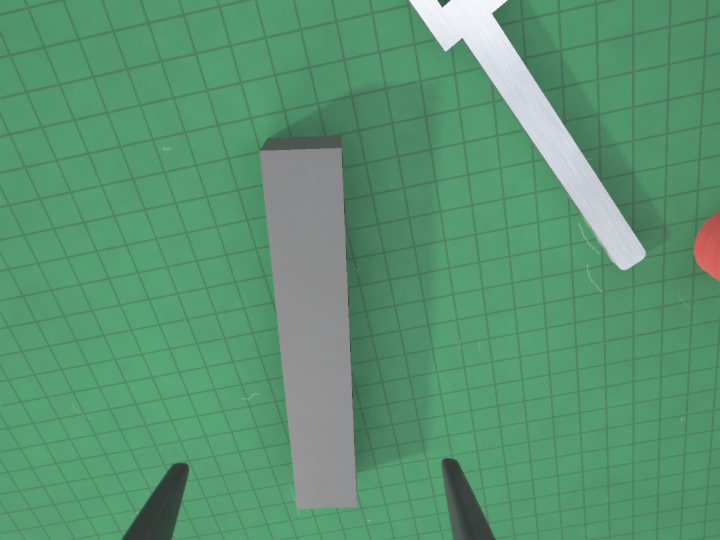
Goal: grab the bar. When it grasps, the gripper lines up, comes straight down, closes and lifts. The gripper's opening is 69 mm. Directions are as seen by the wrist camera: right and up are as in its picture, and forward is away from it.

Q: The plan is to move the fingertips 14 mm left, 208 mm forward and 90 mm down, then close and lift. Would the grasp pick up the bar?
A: No
